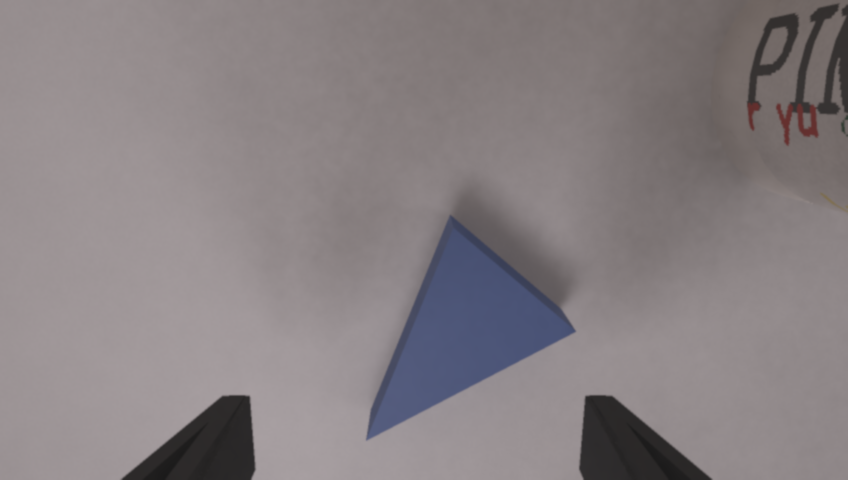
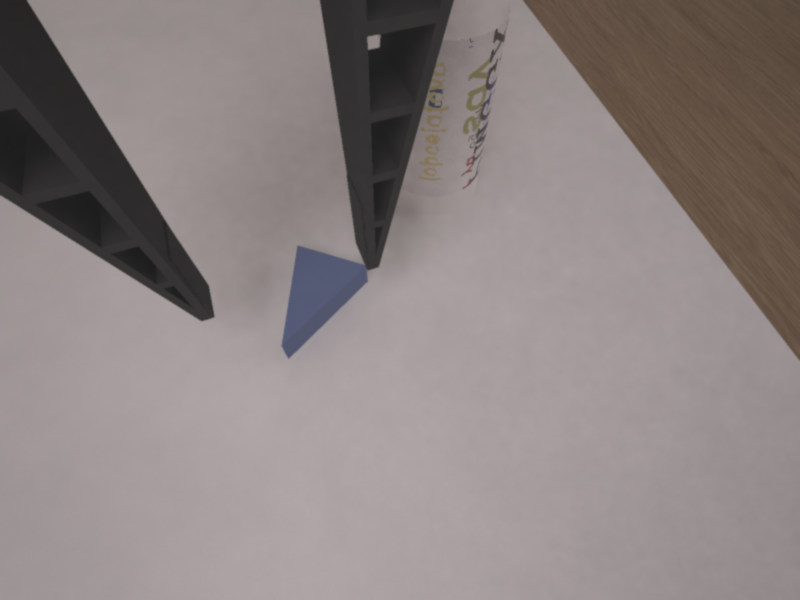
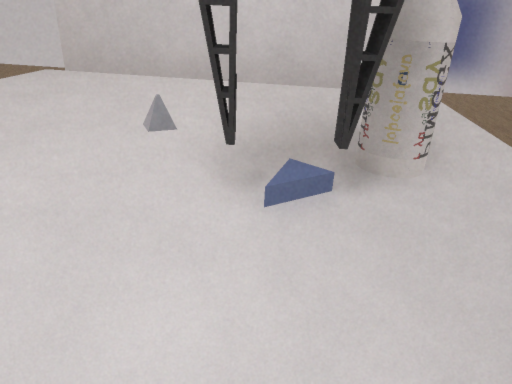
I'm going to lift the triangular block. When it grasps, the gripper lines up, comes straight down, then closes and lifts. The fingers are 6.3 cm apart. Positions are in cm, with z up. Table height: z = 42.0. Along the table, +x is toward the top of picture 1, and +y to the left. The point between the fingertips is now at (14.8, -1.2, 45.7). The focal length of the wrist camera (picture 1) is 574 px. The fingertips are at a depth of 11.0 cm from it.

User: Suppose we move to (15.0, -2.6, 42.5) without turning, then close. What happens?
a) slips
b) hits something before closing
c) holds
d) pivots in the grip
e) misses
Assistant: c

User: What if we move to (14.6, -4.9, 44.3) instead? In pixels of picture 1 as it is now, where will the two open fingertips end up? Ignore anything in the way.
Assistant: (441, 400) and (731, 401)

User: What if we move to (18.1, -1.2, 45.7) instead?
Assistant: (237, 265) and (592, 266)
